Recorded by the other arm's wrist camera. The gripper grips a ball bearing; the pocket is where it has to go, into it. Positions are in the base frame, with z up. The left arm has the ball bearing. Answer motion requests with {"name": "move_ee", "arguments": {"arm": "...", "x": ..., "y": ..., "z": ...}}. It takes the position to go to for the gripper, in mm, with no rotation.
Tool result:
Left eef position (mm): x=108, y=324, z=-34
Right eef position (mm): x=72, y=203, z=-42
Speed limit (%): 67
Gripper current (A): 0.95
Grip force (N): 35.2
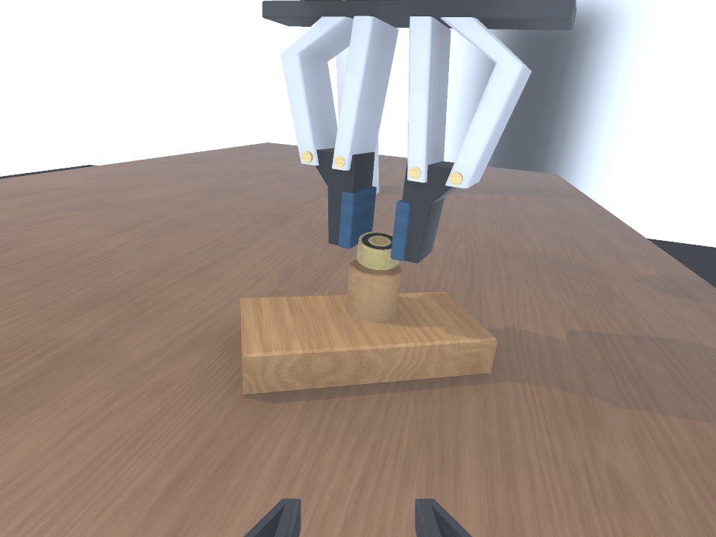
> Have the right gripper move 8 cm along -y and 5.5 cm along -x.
{"name": "move_ee", "arguments": {"arm": "right", "x": 17, "y": 123, "z": -42}}
